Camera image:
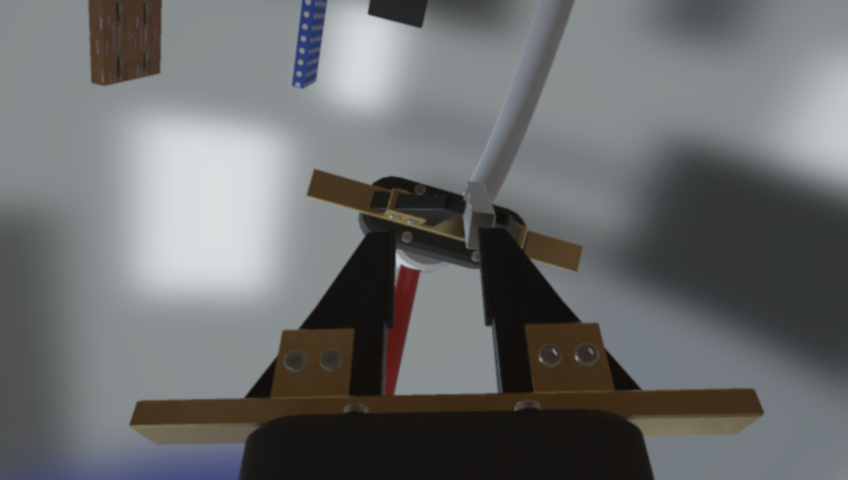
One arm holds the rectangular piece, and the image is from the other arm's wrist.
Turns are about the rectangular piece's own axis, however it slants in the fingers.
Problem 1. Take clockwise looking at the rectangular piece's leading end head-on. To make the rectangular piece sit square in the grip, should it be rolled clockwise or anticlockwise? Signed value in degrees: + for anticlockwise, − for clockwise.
-11

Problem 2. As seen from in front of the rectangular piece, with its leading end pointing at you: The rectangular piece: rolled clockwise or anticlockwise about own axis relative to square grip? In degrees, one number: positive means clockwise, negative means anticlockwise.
-11

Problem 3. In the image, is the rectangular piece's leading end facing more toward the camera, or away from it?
toward

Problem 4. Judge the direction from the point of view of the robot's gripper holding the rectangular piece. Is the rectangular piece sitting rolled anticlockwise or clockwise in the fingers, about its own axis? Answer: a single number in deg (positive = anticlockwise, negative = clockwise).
-11

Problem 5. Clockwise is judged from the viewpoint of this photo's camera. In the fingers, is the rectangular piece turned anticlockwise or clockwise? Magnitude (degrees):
anticlockwise, 11 deg
